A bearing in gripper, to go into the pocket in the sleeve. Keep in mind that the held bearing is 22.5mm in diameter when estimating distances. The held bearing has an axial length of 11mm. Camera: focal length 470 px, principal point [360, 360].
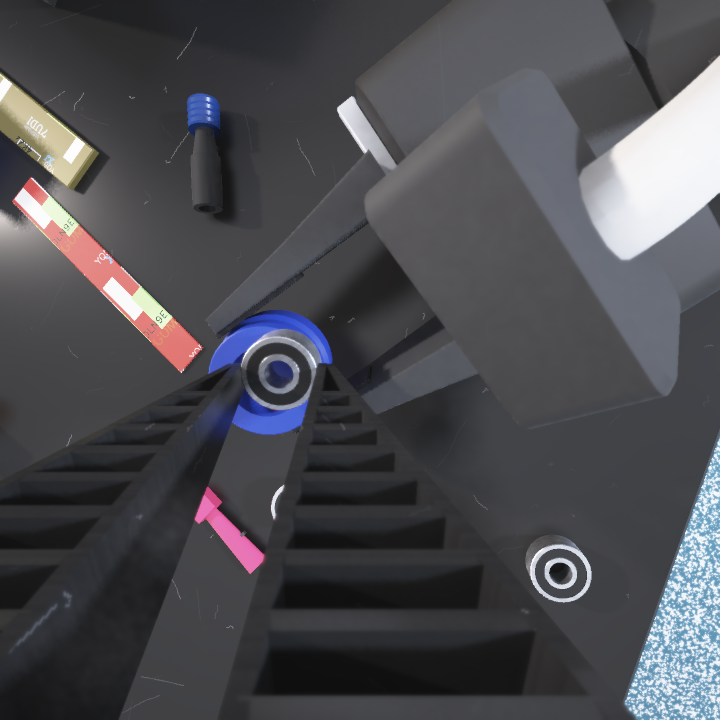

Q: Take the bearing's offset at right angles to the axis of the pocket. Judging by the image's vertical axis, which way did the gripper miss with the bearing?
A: Up
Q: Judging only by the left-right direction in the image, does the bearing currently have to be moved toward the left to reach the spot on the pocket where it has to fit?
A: Yes
